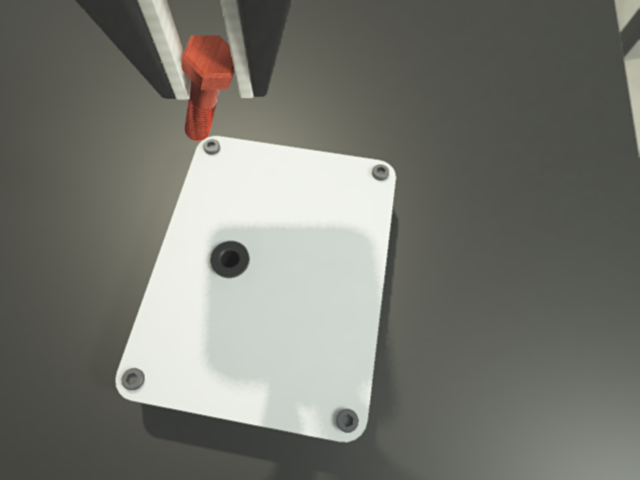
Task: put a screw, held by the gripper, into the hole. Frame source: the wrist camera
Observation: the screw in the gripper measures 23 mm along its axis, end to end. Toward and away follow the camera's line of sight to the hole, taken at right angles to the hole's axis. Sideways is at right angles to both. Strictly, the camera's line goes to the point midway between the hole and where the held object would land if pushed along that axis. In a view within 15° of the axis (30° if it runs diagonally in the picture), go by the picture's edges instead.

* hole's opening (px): (229, 258)
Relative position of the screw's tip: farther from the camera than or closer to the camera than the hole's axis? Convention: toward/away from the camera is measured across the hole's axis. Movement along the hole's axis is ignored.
farther
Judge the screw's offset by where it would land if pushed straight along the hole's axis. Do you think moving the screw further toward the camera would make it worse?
No
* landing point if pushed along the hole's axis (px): (239, 244)
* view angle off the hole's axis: 24°
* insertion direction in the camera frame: [0.00, 0.41, 0.91]
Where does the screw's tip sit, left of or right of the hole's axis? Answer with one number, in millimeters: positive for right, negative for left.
4
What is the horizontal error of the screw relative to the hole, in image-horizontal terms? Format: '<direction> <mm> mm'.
right 4 mm
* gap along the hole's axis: 56 mm
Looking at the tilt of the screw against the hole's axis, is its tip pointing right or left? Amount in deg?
left, 16°
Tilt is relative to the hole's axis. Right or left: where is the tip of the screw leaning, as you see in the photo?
left
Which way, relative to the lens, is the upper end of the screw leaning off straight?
Toward the lens
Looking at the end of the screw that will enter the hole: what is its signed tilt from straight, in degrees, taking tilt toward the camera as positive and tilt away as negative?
-14°
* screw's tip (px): (196, 131)
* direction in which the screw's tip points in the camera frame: [-0.34, 0.29, 0.89]
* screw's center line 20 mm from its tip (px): (209, 65)
